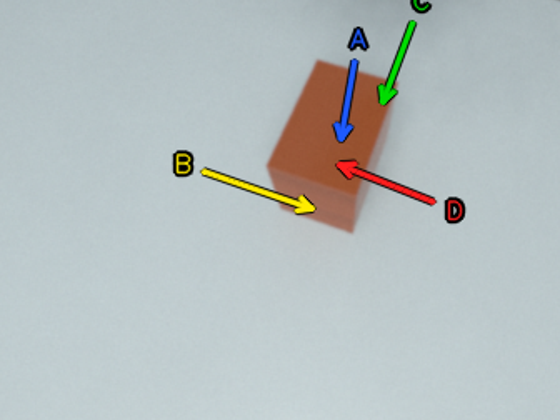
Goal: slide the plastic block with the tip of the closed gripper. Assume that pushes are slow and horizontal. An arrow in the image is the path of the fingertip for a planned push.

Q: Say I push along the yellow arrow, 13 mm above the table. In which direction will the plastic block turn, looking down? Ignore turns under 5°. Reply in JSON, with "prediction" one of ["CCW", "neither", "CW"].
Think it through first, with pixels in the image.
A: The push goes from (204, 171) to (311, 208).
In the image, it goes mostly right.
The center of mass is at (335, 149). Projected to the push's height, it's at (335, 161).
The push's line passes below the center of mass.
Pushing right, below the center of mass, turns it counterclockwise.
Answer: {"prediction": "CCW"}
